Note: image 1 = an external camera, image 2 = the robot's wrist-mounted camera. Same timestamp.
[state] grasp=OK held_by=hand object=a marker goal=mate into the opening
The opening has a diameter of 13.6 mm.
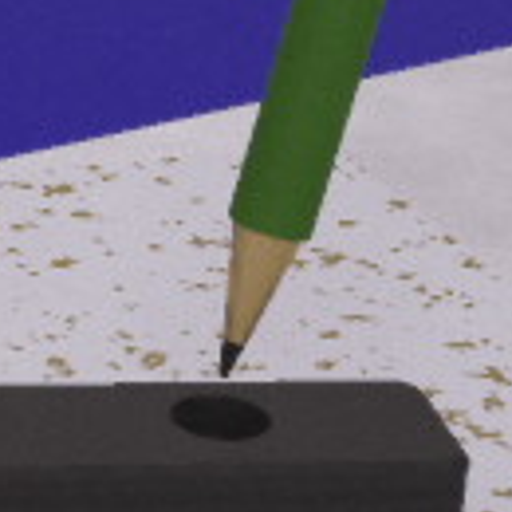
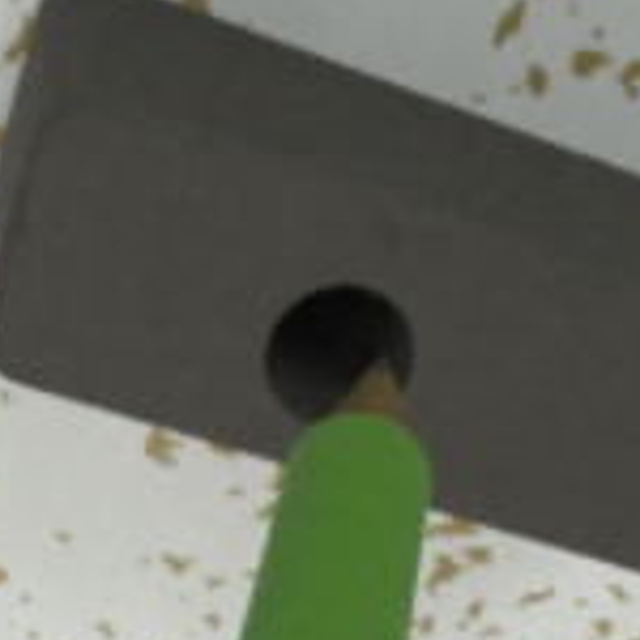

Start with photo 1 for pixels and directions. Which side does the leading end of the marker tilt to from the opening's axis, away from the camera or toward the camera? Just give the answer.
Toward
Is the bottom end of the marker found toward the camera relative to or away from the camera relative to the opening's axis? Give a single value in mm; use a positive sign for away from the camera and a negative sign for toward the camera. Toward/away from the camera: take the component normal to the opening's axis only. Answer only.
-4
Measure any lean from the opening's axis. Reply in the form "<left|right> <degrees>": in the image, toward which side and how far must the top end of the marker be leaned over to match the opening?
left 11
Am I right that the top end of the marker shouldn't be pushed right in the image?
Yes
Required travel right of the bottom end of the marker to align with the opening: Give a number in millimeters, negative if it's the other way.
0
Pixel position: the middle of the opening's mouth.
[220, 417]
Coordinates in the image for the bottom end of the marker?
[223, 376]
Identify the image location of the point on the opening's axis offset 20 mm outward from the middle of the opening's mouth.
[234, 279]
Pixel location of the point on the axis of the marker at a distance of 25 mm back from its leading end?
[277, 199]
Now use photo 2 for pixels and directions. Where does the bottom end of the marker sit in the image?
[383, 361]
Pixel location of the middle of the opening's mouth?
[339, 358]
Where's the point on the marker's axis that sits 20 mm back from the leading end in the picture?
[359, 473]
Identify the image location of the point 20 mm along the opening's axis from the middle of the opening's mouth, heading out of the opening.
[366, 468]
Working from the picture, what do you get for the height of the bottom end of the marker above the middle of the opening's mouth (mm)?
8
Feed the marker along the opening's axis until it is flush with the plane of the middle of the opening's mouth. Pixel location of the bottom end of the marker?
[371, 321]
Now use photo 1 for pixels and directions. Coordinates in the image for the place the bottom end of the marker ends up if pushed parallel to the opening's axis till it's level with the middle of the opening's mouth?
[217, 431]
